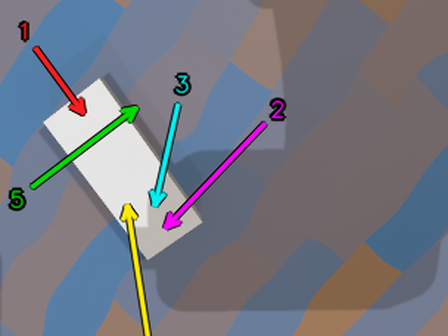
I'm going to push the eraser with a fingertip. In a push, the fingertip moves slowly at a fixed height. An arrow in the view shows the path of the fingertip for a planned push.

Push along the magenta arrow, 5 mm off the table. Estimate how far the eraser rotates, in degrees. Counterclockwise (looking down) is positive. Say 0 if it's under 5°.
-30
